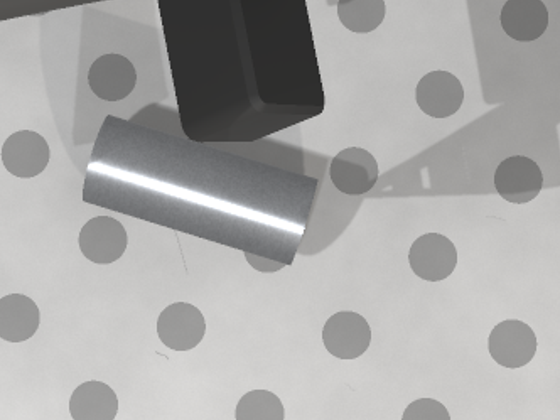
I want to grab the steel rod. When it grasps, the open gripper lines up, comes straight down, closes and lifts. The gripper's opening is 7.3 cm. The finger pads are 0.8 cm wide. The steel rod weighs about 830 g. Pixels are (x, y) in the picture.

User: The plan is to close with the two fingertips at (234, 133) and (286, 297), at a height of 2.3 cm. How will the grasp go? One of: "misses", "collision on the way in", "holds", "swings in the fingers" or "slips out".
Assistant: slips out
